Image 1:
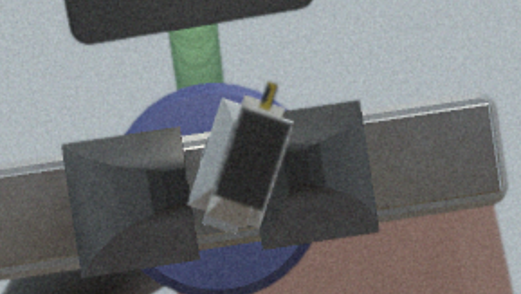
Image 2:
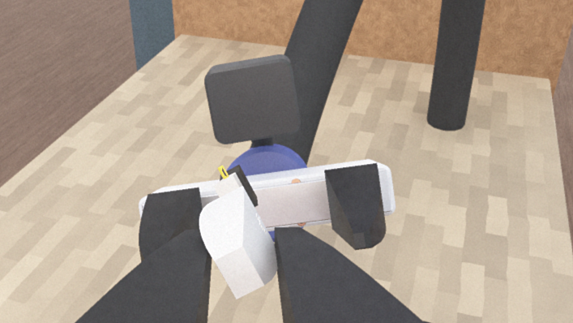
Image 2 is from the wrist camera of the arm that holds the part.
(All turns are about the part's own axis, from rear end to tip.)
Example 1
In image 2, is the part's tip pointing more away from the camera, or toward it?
away
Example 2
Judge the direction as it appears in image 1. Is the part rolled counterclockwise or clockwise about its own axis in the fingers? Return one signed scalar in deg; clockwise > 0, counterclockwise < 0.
27
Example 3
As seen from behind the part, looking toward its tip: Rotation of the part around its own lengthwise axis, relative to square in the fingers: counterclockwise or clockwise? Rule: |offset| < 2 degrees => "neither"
counterclockwise
